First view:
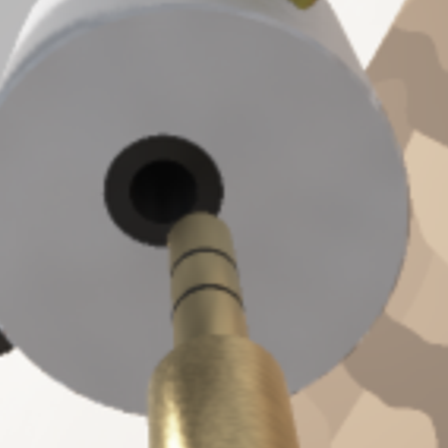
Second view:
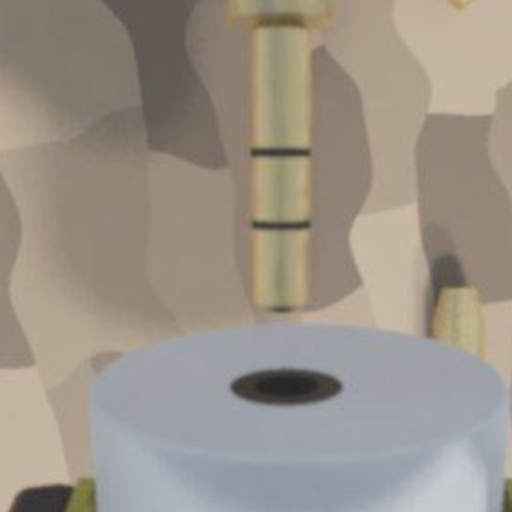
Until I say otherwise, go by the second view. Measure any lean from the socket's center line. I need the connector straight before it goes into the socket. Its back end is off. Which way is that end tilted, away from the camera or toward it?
Away from the camera.
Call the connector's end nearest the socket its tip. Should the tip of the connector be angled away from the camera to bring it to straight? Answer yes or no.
yes
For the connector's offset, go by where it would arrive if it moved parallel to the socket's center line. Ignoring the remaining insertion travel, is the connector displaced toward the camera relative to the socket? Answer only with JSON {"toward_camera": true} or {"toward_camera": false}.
{"toward_camera": false}
